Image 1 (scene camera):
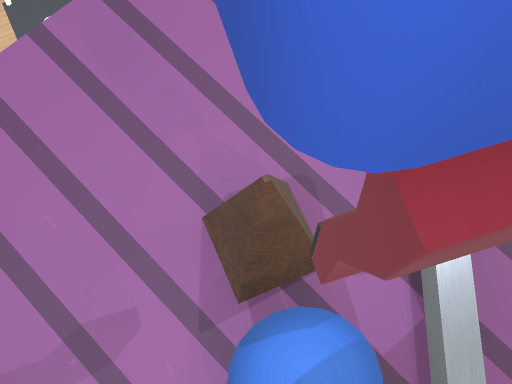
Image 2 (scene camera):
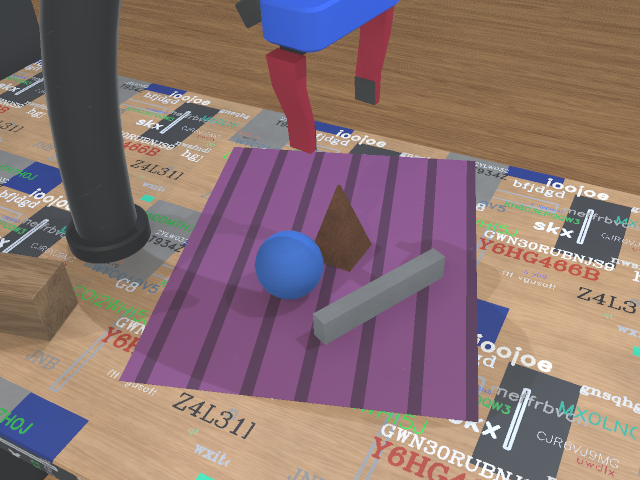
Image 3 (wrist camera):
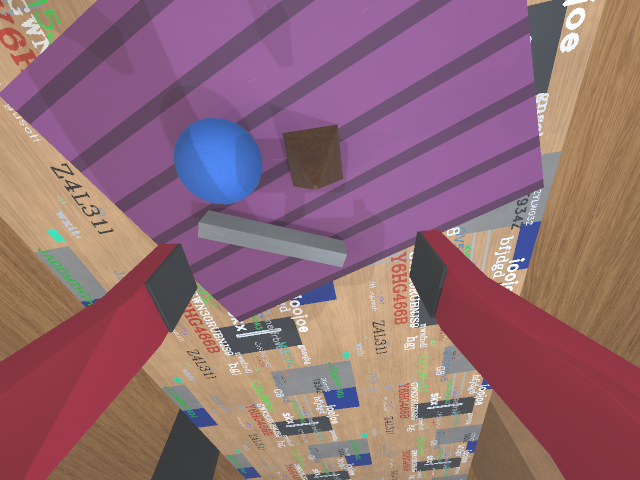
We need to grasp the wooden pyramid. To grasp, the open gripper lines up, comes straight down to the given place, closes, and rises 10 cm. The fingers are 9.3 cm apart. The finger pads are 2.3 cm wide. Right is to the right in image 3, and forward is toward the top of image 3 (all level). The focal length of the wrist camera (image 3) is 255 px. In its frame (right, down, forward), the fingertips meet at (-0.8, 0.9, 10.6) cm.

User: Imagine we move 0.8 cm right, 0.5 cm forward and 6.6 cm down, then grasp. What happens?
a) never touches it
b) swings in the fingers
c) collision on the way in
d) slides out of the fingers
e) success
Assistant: a
